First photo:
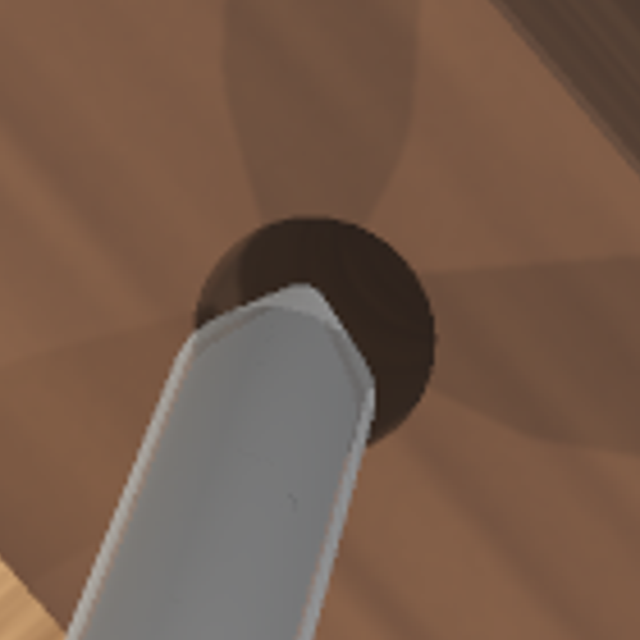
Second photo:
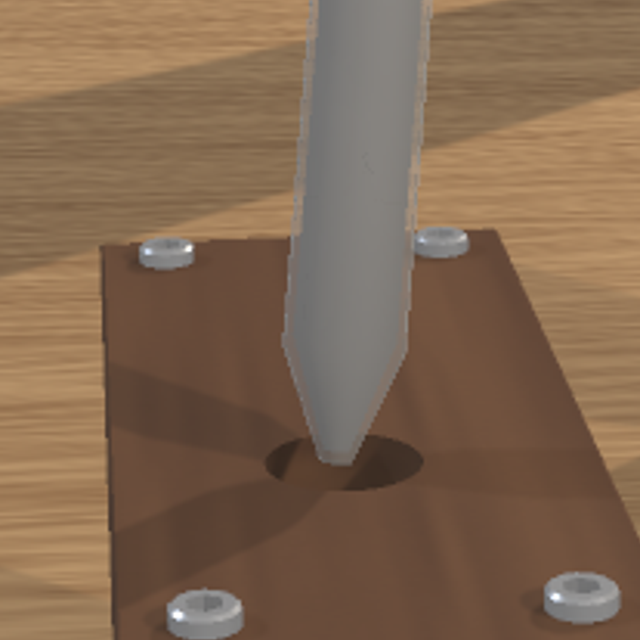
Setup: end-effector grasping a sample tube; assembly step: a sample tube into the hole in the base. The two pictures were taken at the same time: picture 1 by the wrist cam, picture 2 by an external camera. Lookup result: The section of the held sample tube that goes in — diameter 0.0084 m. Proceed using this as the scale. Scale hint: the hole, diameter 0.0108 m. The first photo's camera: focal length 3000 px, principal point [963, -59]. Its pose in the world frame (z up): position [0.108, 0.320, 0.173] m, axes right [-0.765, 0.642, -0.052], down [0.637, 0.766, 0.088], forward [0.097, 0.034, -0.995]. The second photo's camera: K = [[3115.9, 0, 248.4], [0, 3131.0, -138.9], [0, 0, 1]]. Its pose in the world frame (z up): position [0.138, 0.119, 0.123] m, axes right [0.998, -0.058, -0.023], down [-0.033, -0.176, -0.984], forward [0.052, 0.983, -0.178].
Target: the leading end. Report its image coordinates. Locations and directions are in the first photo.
[302, 305]
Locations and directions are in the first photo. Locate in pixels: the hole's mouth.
[314, 337]
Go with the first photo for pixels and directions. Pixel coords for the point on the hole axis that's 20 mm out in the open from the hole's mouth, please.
[170, 455]
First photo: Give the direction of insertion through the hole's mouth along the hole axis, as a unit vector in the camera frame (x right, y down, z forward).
[0.05, -0.09, 0.99]
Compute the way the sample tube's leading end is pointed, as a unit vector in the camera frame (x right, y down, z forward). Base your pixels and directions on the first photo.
[-0.04, -0.38, 0.92]
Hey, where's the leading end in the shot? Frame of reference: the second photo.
[335, 463]
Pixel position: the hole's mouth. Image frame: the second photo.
[343, 461]
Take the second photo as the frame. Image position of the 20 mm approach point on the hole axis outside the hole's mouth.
[338, 175]
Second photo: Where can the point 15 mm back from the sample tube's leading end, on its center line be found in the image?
[352, 238]
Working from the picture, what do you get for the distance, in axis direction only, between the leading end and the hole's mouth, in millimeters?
0.5 mm
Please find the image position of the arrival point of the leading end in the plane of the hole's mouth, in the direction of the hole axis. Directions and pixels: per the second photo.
[335, 469]
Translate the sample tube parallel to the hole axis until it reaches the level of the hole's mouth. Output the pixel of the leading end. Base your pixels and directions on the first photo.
[305, 303]
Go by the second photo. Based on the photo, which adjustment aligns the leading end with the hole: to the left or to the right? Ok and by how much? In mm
Right, 0.6 mm
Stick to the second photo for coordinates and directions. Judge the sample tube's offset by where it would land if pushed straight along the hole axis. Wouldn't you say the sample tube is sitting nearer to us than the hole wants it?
Yes
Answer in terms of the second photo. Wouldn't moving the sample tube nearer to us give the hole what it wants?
No
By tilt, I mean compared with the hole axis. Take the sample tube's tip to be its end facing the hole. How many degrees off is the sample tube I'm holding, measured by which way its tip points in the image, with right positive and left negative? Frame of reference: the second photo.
-5.6°
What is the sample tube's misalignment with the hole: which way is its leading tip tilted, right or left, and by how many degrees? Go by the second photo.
Left, 5.6 degrees
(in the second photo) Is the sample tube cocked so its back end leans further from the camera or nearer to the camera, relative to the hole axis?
Further
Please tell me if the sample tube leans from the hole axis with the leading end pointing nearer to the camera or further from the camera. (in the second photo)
Nearer
